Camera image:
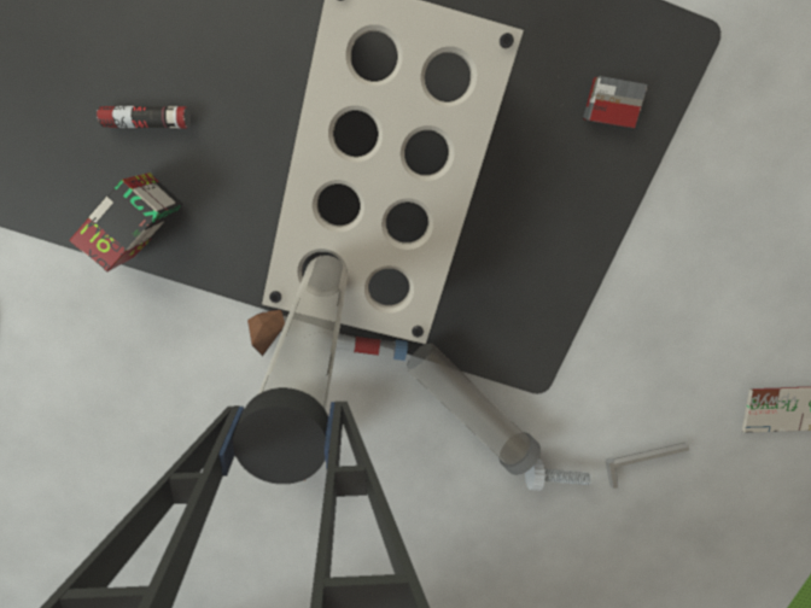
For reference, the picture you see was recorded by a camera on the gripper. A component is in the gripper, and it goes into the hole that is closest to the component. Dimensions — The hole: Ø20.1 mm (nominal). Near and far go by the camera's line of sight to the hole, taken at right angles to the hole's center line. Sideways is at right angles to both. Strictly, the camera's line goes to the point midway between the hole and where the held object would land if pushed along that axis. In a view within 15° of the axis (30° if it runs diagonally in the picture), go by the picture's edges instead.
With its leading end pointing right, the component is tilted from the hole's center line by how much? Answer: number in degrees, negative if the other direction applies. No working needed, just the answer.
-1.2
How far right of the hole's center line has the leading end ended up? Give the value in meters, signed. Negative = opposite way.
+0.0023
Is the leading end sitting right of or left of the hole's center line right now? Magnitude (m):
right, 0.0023 m
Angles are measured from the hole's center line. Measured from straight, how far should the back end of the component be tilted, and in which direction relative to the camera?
3.2°, toward the camera
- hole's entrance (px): x=322, y=273
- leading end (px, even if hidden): x=326, y=275
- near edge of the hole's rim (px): x=329, y=253
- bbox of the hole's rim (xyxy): [300, 252, 343, 293]
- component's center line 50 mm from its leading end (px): x=314, y=320
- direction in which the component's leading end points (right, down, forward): [0.00, -0.36, 0.93]
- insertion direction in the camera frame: [0.00, -0.30, 0.95]
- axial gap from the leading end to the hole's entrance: 0.0007 m
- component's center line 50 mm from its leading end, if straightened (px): x=314, y=313
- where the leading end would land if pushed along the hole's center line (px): x=327, y=274
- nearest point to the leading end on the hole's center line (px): x=322, y=273
